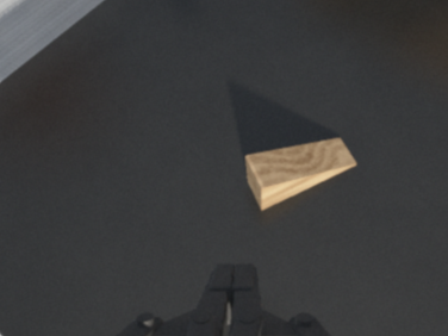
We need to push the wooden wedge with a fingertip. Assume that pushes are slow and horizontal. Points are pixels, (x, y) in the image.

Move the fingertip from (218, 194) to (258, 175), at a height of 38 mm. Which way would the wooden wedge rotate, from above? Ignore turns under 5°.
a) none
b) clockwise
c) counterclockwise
a
